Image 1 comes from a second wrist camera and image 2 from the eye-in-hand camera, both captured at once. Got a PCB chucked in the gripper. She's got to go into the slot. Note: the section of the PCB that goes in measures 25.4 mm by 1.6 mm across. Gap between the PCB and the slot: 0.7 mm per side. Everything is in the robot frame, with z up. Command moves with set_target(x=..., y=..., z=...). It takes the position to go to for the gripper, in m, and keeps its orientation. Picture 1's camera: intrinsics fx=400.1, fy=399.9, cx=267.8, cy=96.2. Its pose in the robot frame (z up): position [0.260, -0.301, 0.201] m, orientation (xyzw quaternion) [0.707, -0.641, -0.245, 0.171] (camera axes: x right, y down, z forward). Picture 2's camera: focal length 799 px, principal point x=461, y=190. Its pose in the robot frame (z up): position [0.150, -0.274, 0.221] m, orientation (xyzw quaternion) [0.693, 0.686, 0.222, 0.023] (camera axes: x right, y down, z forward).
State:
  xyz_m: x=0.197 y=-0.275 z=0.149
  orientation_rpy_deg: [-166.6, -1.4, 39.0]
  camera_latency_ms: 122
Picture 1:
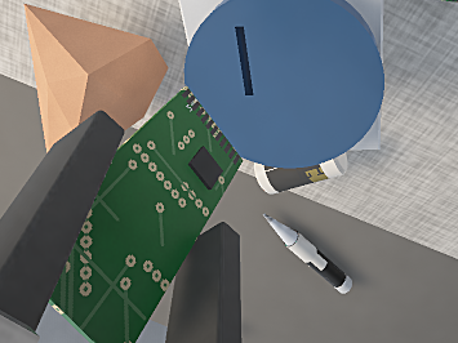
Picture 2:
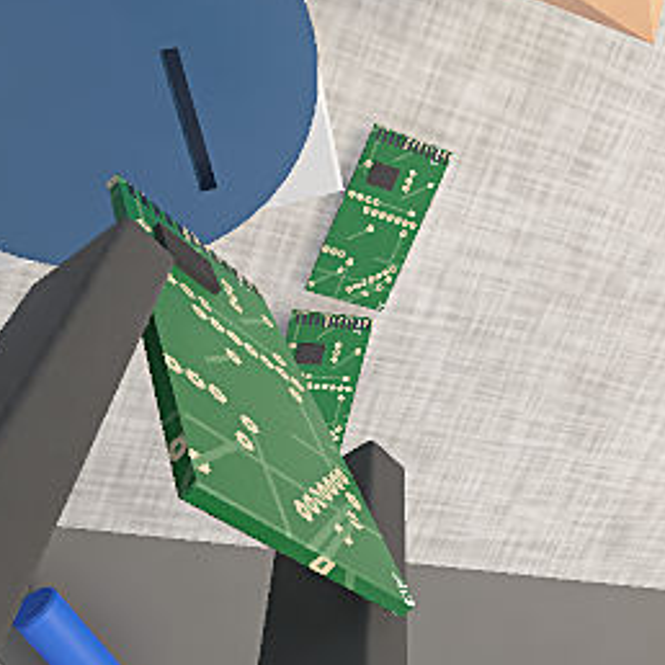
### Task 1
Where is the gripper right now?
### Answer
x=0.197 y=-0.275 z=0.149
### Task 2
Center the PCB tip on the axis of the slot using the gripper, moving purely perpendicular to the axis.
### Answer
set_target(x=0.197, y=-0.275, z=0.149)
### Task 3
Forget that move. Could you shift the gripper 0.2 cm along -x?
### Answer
set_target(x=0.195, y=-0.275, z=0.149)
